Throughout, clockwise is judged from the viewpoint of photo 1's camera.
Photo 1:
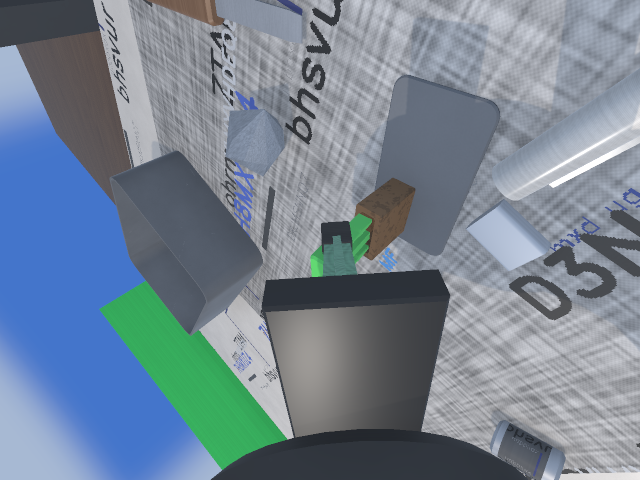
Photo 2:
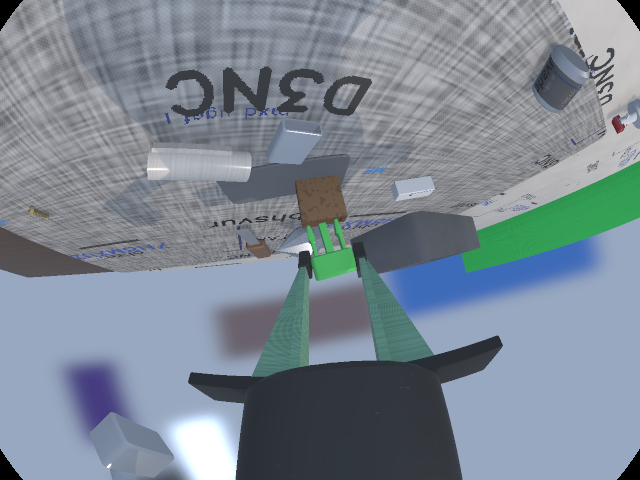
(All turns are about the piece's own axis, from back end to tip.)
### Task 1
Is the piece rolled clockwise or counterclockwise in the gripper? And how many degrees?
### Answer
10 deg clockwise
